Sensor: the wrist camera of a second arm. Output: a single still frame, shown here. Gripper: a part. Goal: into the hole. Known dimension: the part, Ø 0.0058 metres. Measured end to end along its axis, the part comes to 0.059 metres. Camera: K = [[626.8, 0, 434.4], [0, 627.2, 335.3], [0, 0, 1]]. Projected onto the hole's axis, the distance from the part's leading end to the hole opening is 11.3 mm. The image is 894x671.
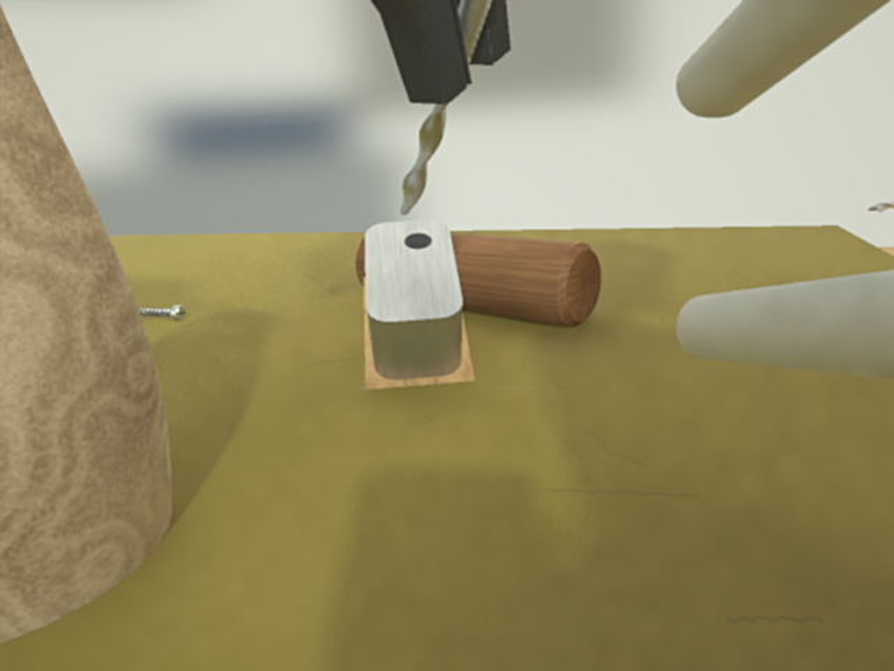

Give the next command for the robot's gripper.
Swing the part's tail end 19° left and 3° farther from the camera, pivoting on its leading end. Move the part 2.8 mm right and 1.7 mm farther from the camera. Then guide it straight in.
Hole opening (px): (418, 241)
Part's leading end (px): (405, 209)
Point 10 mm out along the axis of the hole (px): (416, 209)
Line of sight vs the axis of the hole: 55°
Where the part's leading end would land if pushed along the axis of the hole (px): (407, 245)
